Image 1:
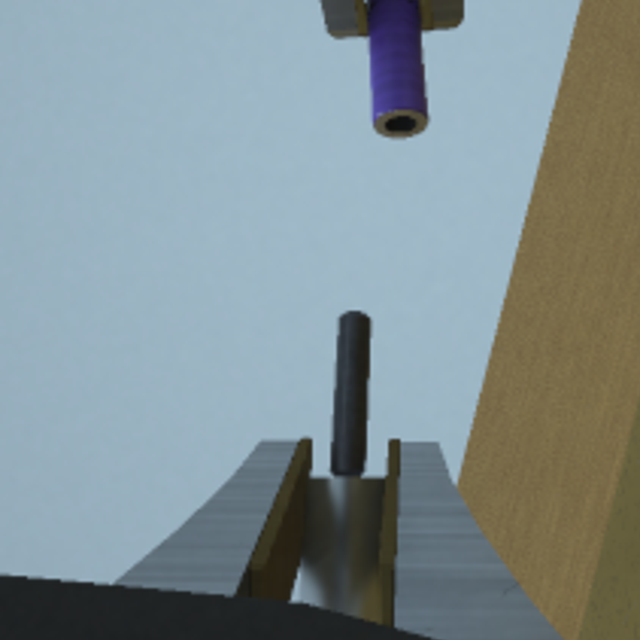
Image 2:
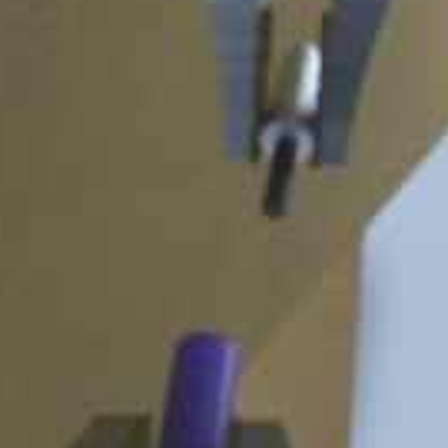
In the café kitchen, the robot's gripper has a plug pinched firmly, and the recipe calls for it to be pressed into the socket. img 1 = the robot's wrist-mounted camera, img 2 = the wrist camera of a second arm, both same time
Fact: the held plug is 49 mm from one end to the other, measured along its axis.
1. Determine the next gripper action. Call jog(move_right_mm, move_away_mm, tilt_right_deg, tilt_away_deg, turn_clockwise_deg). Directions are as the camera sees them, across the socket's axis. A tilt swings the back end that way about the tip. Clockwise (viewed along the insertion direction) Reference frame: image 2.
jog(-7.1, -0.5, -5, -3, 0)
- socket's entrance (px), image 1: (400, 124)
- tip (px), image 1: (355, 313)
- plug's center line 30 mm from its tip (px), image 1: (341, 606)
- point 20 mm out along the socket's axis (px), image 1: (410, 262)
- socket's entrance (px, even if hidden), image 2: (206, 351)
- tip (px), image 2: (273, 212)
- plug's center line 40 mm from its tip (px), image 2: (298, 76)
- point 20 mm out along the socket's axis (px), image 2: (222, 232)
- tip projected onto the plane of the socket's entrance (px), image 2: (264, 359)
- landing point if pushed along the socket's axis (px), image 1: (350, 131)
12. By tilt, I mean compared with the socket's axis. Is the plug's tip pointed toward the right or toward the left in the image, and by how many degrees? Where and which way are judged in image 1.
Toward the right, 4°
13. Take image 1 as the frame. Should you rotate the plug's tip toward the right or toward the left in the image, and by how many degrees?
Toward the left, 4°
